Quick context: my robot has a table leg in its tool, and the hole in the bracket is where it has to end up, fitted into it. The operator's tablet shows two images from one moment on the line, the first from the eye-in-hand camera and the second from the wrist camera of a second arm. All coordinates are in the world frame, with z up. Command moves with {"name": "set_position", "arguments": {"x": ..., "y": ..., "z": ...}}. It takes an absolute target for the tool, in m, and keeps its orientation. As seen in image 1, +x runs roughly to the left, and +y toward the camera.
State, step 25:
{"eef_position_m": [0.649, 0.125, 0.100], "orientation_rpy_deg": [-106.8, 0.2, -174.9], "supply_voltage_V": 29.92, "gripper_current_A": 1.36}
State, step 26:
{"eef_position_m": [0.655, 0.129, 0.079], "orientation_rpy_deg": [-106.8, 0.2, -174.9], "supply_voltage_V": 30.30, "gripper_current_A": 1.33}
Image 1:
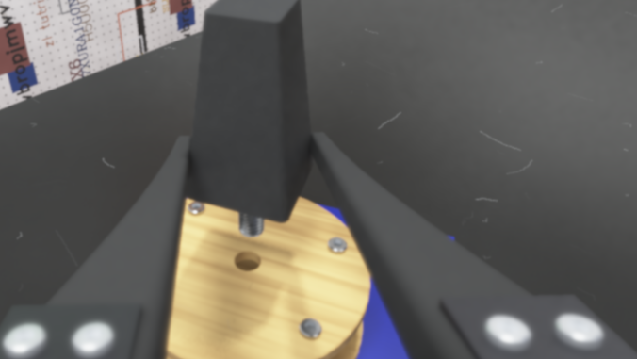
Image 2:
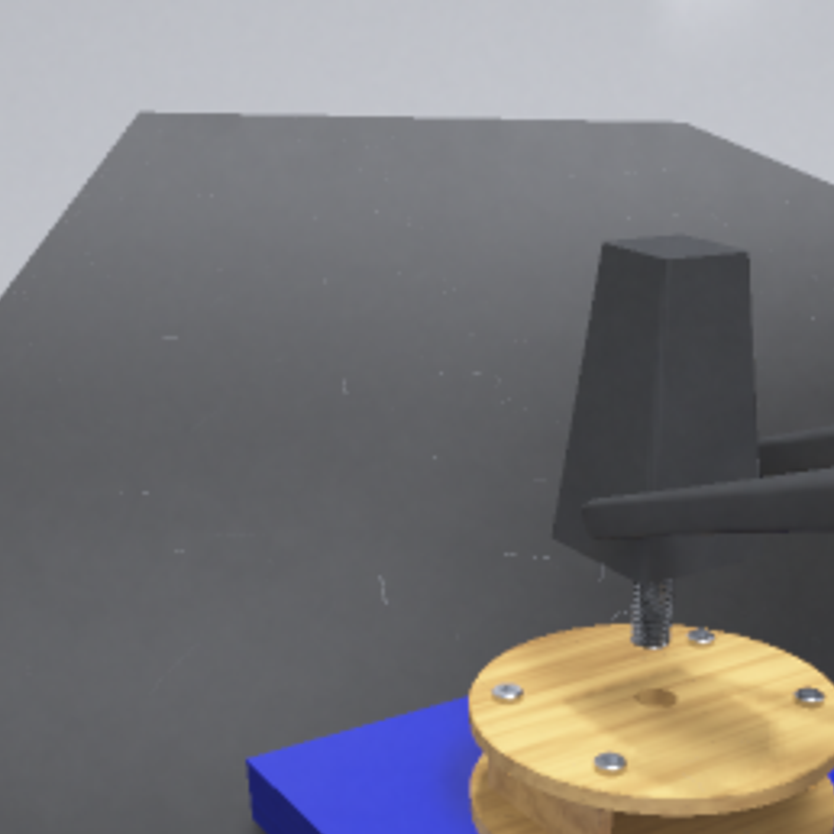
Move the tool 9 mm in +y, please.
{"name": "set_position", "arguments": {"x": 0.655, "y": 0.138, "z": 0.079}}
